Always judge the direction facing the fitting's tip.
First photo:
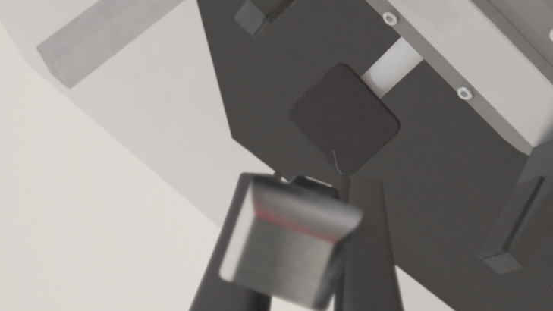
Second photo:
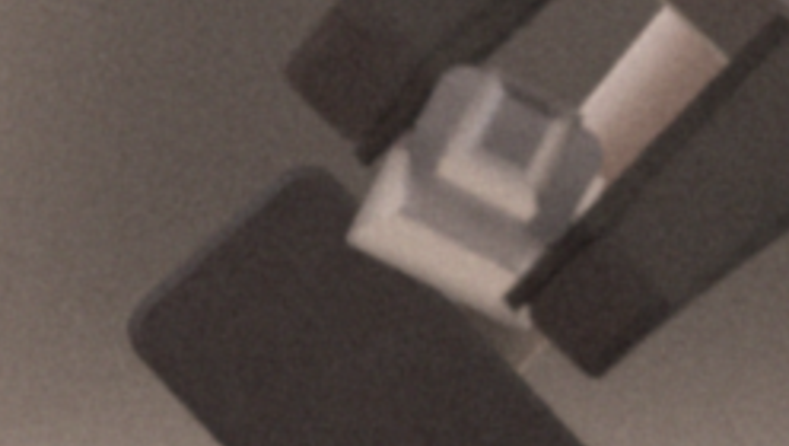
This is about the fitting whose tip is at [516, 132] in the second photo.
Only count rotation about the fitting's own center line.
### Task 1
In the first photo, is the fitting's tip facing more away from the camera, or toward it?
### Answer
Away

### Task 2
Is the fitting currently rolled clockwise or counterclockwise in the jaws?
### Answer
Counterclockwise

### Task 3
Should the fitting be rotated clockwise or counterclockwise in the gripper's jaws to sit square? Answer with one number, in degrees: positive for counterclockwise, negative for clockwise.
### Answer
-17
